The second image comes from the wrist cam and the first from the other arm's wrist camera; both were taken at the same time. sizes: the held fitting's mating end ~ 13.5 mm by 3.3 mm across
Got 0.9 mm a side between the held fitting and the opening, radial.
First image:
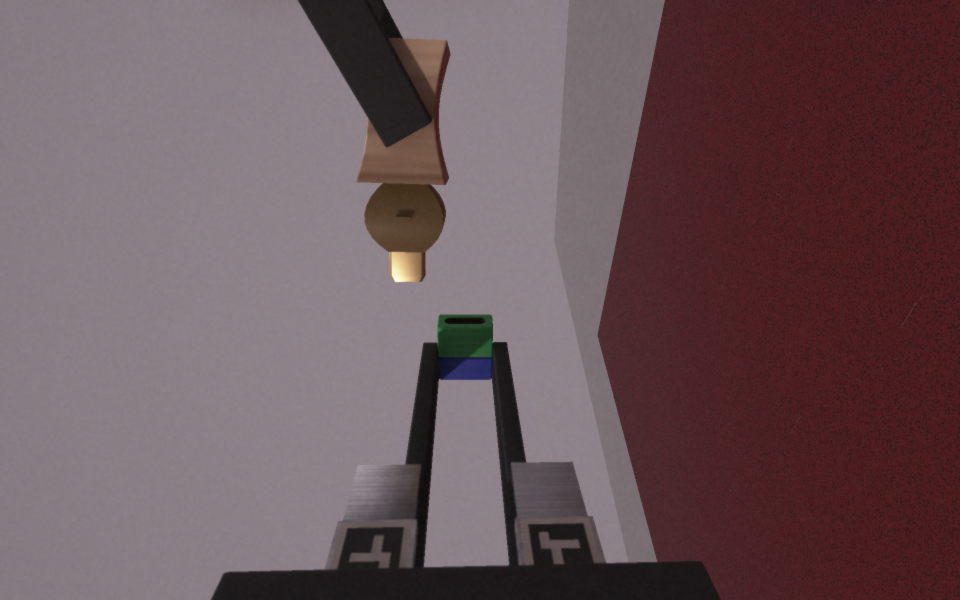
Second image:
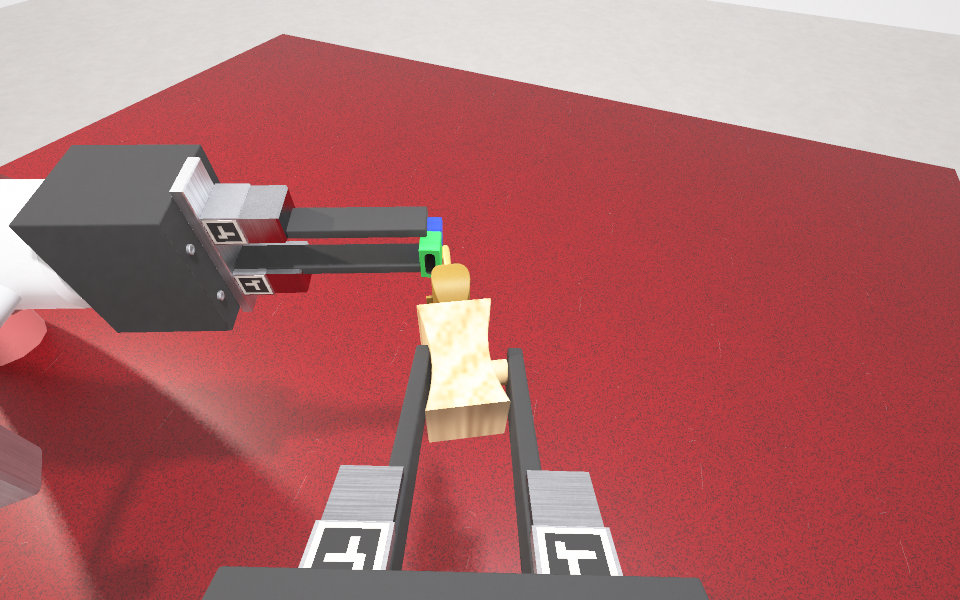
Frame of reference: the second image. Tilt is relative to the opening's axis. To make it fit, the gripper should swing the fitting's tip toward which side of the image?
Right
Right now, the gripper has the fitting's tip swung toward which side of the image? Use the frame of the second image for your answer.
Left
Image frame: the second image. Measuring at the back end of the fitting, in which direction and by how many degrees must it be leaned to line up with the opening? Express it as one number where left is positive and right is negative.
+8°
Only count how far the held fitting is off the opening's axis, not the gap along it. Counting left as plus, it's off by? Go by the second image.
-7 mm
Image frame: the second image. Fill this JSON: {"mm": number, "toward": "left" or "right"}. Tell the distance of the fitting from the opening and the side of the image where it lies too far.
{"mm": 7, "toward": "right"}
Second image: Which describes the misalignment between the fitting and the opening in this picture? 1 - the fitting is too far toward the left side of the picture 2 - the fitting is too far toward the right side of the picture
2
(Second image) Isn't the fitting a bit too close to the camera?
Yes
